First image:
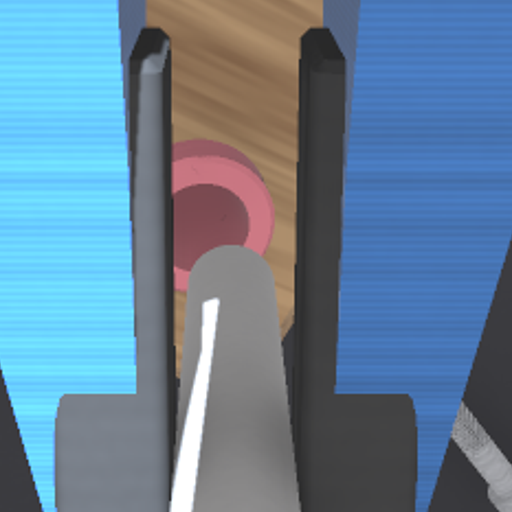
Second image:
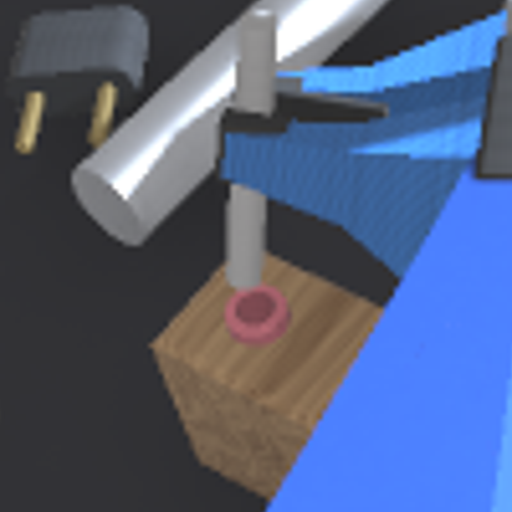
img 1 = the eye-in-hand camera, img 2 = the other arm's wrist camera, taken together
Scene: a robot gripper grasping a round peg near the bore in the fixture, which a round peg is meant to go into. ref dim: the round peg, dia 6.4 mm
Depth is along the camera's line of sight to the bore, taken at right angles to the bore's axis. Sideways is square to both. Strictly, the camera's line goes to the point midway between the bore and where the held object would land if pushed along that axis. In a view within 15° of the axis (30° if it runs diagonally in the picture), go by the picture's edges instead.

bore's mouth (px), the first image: (201, 228)
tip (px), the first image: (231, 286)
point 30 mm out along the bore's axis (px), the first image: (281, 447)
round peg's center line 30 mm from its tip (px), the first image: (234, 455)
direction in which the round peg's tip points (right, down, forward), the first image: [0.00, -0.40, 0.92]
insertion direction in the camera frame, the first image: [-0.18, -0.57, 0.80]
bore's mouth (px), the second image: (255, 308)
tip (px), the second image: (244, 277)
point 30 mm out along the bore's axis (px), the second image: (221, 196)
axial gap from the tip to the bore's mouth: 9.5 mm
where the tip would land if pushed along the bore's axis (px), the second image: (254, 311)
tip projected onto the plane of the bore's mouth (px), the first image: (209, 228)
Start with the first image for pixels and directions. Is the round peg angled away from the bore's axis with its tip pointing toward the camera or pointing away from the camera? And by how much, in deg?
away, 14 degrees
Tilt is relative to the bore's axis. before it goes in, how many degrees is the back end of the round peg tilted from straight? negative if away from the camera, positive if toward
+14°
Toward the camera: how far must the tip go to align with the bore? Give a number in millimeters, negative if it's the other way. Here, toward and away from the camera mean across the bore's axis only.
0.3
